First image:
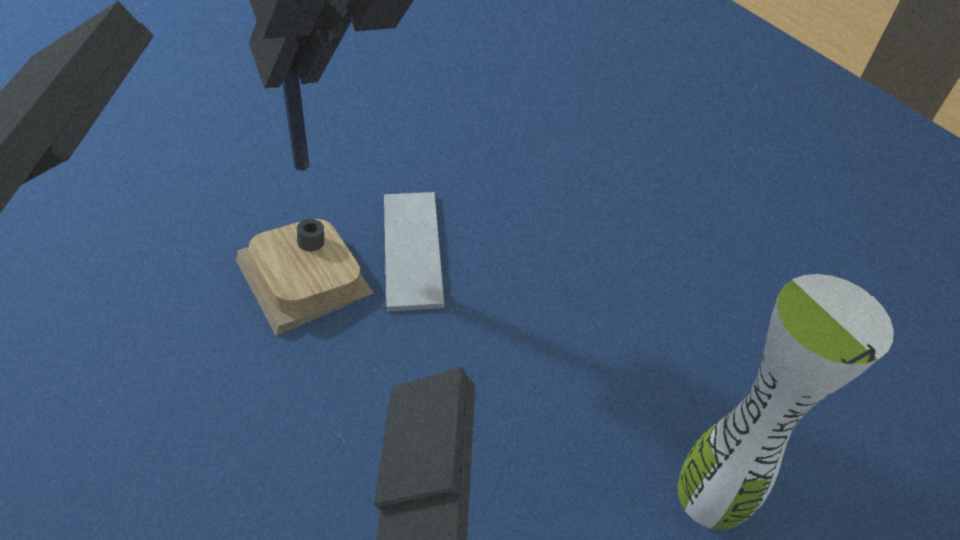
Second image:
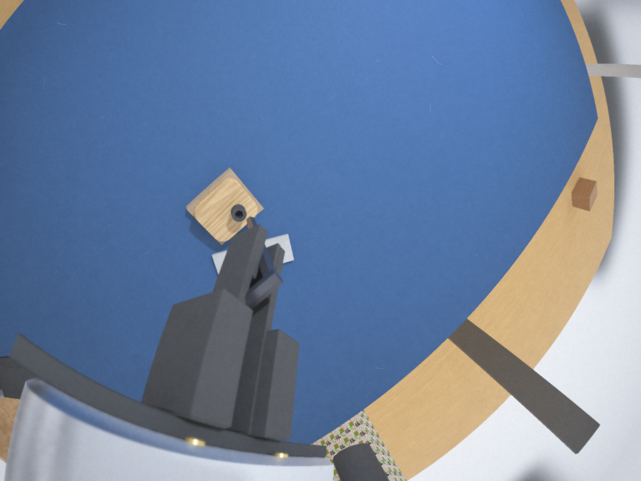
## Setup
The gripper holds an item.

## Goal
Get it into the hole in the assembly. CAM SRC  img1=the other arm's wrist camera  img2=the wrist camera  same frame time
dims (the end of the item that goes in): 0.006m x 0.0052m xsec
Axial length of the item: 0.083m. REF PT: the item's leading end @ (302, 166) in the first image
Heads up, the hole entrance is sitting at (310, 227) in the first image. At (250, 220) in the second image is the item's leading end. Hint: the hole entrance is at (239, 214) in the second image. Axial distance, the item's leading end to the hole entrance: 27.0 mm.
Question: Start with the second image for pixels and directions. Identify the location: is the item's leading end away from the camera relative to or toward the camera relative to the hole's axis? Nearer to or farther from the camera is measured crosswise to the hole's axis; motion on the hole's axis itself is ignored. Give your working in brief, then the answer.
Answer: The second image: tip at (250, 220), hole at (239, 214)
The first image: tip at (302, 166), hole at (310, 227)
Let g be the gap along the axis, d the offset away from the second image's camera, and s the offset to the right in the second image
s ≈ 5.7 mm
In the second image it looks 5.9 mm out along the axis: 0.31 g + 0.95 d - 0.04 s = 5.9
In the first image it looks 23.5 mm out along the axis: 0.73 g + 0.02 d + 0.68 s = 23.5
Solving: g = 26.9 mm, d = -2.3 mm
So: Toward

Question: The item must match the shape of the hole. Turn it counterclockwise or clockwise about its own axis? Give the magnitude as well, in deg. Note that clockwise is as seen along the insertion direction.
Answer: 0°

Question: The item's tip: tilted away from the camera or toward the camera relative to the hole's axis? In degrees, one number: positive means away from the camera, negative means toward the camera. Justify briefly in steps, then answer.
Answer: If it were straight, the item would be seen about 20° from end-on
It's seen about 16° from end-on
Its tail end leans 20 - 16 = 4° toward the camera, so its tip points away from the camera
So: 4

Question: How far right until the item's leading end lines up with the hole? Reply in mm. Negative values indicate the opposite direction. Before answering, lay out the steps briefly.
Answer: Tip at (250, 220), hole at (239, 214)
Gap along the axis ≈ 27.0 mm
Pushed straight in, it lands at (245, 208)
Its miss has a component of 8.0 px right
Scale that way ≈ 1.4 px/mm
Offset = 8.0 / 1.4 = 5.7 mm
So: -5.7

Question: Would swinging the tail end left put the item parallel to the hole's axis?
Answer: No
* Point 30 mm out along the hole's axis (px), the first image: (309, 169)
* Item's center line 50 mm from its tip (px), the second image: (260, 250)
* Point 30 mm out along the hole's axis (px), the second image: (244, 229)
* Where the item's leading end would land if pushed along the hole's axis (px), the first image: (303, 218)

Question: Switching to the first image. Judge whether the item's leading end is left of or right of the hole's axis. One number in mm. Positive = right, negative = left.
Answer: -2.6
